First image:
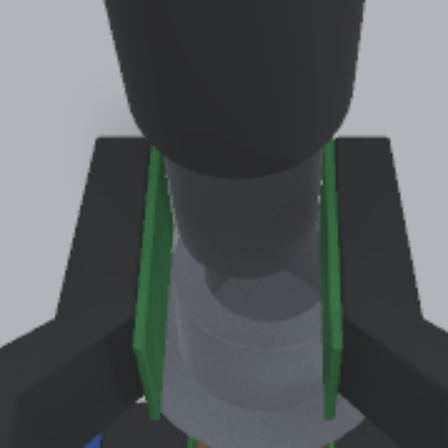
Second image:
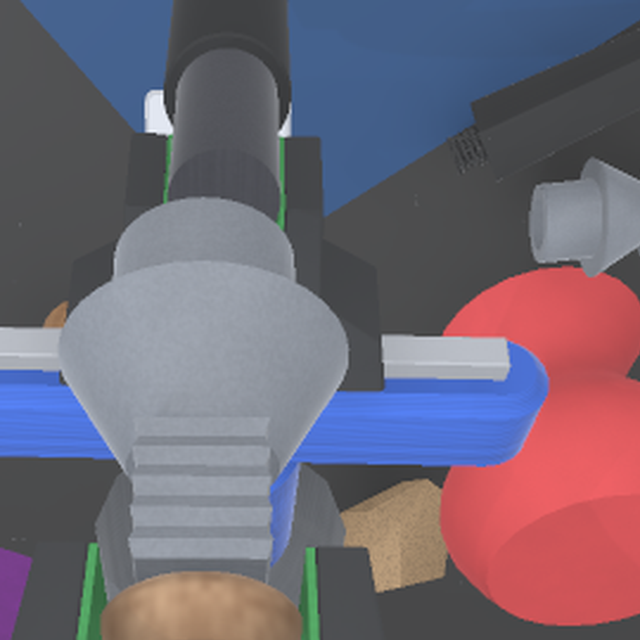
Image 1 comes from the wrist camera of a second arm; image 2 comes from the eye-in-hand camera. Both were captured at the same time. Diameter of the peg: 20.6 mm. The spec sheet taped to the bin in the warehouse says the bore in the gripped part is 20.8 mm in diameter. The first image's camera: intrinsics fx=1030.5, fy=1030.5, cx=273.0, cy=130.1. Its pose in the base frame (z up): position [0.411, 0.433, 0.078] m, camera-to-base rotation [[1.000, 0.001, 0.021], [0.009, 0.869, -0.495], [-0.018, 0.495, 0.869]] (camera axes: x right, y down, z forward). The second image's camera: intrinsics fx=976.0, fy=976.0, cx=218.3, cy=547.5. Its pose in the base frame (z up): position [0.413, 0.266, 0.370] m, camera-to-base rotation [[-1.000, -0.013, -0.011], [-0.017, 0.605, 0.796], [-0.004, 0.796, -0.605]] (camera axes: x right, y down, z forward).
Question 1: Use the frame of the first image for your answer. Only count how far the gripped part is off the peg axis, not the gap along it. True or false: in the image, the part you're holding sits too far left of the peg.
False
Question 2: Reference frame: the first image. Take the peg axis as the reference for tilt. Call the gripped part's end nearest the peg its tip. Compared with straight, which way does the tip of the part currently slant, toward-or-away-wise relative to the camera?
Away from the camera
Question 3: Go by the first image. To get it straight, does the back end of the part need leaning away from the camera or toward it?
Away from the camera
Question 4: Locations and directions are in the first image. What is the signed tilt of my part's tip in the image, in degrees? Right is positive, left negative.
2°
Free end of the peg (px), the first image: (247, 212)
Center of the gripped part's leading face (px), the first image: (268, 264)
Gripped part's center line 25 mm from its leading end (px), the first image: (265, 340)
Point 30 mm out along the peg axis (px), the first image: (250, 287)
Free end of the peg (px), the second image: (223, 201)
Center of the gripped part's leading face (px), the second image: (204, 265)
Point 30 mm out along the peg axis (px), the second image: (220, 309)
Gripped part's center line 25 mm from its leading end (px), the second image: (203, 384)
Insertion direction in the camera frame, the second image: [0.02, -0.80, 0.61]
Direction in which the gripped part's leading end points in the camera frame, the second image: [0.00, -0.89, 0.45]
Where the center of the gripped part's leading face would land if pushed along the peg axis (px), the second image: (207, 205)
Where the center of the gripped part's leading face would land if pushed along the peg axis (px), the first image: (267, 218)
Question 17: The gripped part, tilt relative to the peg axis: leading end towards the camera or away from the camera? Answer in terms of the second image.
Towards
